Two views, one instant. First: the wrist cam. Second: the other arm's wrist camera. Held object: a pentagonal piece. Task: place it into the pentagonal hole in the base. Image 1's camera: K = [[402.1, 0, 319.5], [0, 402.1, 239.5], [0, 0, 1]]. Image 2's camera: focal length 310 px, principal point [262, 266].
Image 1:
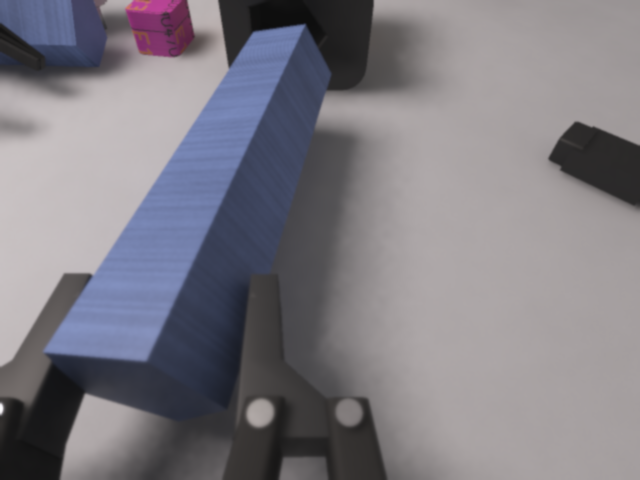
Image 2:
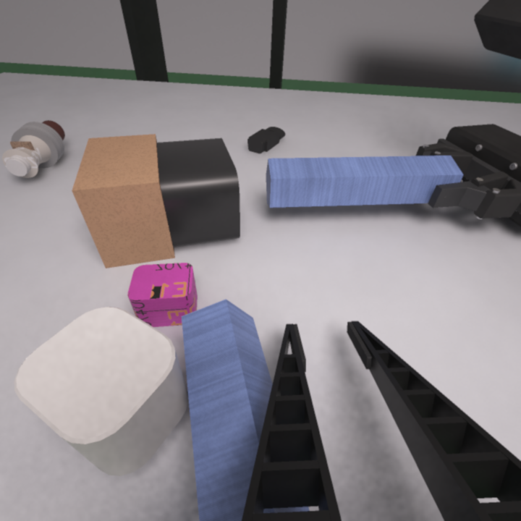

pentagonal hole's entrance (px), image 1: [284, 35]
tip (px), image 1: [288, 65]
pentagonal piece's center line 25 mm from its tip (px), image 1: [274, 96]
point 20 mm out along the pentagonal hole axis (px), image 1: [282, 55]
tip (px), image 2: [268, 184]
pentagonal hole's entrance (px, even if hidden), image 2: [231, 190]
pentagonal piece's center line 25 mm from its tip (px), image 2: [301, 184]
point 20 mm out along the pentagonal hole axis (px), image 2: [258, 187]
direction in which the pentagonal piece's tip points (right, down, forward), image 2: [-1.00, 0.04, -0.08]
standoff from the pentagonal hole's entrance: 28.0 mm
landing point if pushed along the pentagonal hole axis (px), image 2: [230, 188]
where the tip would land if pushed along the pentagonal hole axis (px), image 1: [290, 35]

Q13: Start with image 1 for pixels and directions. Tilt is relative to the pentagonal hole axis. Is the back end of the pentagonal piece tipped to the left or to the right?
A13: left

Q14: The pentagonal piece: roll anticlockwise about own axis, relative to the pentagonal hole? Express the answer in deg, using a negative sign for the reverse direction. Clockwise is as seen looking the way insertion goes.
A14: -5.2

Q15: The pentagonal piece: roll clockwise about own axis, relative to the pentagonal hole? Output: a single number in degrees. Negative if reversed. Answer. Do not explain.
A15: 5.2

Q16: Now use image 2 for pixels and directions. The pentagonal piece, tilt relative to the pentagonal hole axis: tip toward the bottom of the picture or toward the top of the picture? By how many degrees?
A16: 4.6 degrees up
